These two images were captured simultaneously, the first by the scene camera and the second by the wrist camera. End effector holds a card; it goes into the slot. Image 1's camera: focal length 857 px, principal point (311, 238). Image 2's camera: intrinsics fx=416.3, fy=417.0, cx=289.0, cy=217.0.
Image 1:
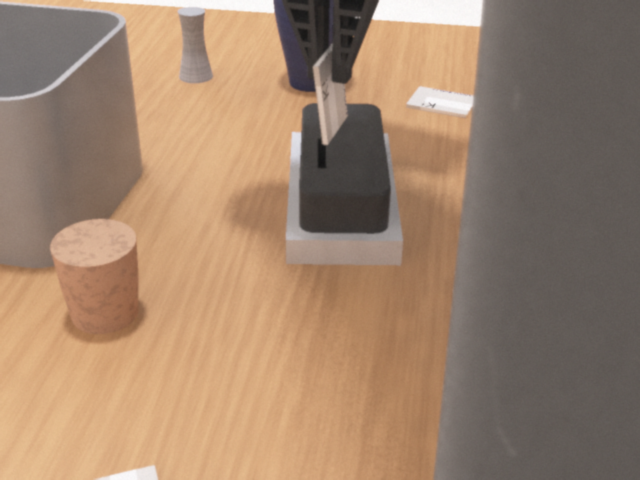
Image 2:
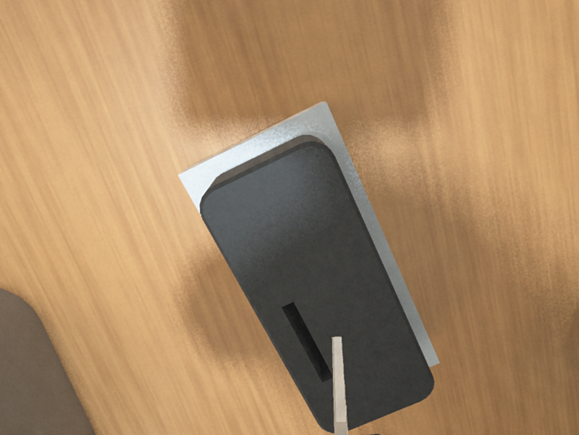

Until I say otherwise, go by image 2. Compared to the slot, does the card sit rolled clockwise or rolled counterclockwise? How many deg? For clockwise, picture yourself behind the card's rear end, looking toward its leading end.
clockwise, 20 deg

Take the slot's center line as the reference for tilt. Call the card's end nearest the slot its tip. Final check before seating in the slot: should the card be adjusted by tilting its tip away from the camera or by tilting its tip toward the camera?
It should be adjusted by tilting its tip 2° away from the camera.

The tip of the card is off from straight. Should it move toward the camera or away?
away

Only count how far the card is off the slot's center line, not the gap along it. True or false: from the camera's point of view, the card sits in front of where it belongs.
False

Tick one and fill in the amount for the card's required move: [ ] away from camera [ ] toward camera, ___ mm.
Toward camera, 2.7 mm

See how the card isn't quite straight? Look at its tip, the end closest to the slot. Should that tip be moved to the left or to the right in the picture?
Left

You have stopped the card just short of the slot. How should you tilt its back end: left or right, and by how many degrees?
Right, 7°
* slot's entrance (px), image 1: (321, 153)
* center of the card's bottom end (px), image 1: (335, 129)
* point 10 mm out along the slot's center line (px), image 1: (322, 130)
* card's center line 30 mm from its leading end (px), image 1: (327, 57)
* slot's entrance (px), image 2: (308, 343)
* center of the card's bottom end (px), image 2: (339, 379)
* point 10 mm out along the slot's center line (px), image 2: (311, 367)
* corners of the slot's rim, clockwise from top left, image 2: (281, 307), (293, 301), (333, 377), (322, 382)
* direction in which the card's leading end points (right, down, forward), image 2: [0.08, -0.34, 0.94]
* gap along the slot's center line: 12.5 mm
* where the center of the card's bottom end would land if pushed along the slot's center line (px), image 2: (332, 348)
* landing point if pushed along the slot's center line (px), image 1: (334, 158)

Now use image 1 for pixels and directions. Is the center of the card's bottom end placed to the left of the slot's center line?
no

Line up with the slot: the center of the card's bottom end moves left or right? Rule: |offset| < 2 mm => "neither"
left

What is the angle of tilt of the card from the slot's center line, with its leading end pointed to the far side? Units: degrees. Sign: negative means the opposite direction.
1
